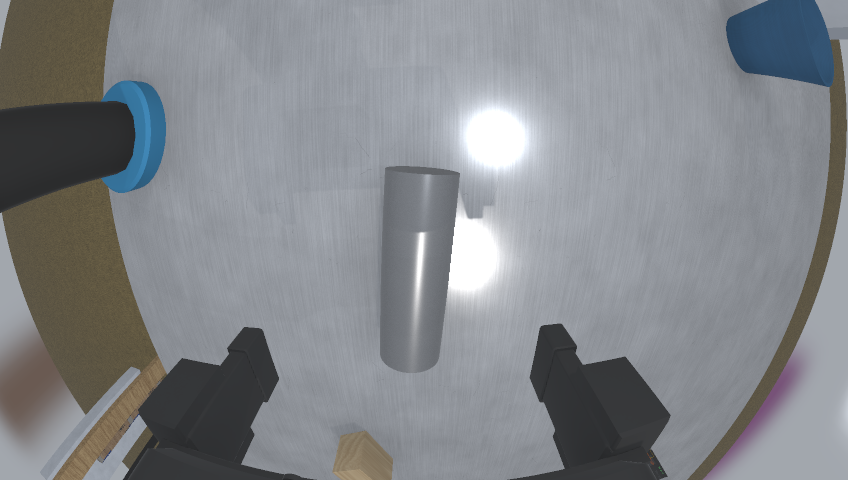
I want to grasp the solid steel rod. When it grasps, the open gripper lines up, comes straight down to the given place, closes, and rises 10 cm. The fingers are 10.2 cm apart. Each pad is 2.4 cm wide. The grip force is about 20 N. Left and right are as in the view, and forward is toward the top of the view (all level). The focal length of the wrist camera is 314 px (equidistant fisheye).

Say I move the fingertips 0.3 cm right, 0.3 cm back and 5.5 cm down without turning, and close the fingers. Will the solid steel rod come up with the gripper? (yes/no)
no

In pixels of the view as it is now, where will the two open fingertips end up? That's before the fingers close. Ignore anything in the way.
(316, 297) and (506, 293)

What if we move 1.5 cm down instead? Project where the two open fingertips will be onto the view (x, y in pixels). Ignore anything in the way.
(284, 334) and (523, 331)

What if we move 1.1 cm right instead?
(296, 358) and (559, 350)

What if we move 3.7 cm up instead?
(232, 422) and (568, 426)

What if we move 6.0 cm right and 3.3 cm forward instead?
(422, 285) and (673, 269)
